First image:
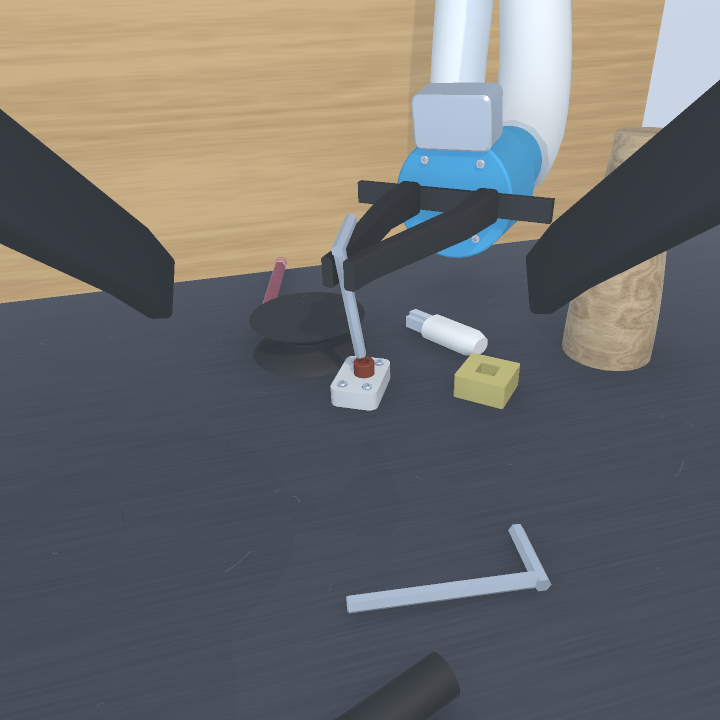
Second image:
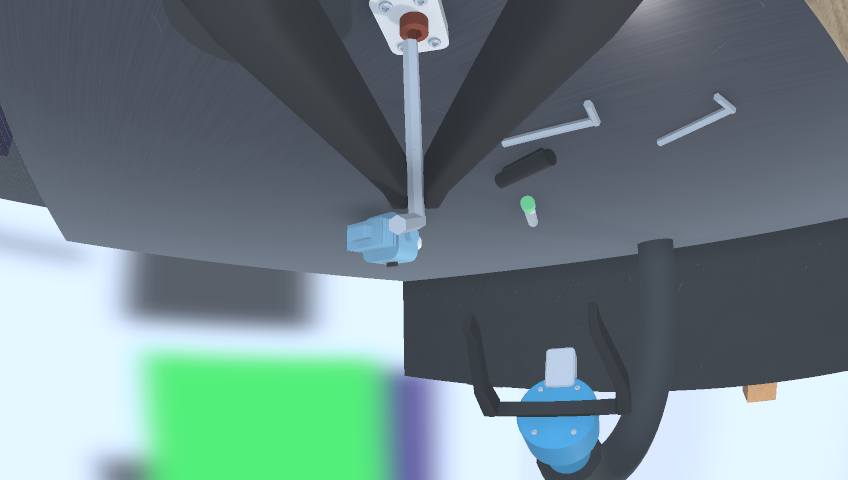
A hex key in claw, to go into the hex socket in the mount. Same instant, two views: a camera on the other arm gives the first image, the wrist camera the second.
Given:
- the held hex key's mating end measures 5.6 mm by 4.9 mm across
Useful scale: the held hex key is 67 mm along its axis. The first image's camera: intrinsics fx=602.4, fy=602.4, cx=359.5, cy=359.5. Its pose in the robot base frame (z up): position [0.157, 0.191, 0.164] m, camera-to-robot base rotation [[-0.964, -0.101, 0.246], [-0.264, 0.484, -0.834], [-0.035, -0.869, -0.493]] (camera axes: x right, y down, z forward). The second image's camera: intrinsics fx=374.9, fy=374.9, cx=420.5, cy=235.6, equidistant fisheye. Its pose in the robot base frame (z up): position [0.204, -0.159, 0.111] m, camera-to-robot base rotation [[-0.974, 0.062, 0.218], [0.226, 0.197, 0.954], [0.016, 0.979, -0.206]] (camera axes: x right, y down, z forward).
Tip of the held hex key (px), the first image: (360, 355)
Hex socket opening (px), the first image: (363, 361)
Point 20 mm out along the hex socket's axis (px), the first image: (362, 325)
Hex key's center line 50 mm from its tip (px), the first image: (344, 274)
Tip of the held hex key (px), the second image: (410, 41)
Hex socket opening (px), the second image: (414, 34)
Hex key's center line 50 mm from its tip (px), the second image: (415, 179)
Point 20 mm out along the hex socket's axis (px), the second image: (414, 77)
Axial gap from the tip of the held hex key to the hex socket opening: 3.2 mm
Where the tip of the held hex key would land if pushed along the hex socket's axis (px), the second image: (410, 34)
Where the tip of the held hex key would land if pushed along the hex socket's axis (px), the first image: (361, 360)
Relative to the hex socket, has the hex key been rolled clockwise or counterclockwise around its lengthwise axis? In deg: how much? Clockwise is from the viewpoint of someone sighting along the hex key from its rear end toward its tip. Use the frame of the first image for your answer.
Counterclockwise, 1°
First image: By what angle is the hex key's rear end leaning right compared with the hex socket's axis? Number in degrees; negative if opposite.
-7
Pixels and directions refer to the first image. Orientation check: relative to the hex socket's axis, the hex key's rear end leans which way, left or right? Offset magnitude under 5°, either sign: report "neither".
Left
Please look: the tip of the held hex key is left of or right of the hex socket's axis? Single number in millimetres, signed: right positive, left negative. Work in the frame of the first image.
-1.4
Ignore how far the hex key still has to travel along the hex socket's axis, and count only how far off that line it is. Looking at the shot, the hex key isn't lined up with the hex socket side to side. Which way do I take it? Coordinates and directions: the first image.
Right
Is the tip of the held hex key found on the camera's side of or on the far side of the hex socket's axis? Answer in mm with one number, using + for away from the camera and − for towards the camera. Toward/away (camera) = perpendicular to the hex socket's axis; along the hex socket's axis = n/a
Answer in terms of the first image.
+0.4
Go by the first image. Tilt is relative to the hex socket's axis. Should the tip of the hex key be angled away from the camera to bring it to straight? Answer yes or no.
no
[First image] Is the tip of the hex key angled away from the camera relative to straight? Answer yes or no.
yes
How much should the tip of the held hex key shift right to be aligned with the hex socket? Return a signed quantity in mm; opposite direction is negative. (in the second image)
+1.4
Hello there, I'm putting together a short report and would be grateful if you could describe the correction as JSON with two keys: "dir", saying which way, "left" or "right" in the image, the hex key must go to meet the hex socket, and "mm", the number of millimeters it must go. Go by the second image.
{"dir": "right", "mm": 1.4}
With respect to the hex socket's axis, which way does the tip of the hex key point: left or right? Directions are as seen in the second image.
Left
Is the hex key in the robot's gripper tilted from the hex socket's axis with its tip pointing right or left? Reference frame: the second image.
Left
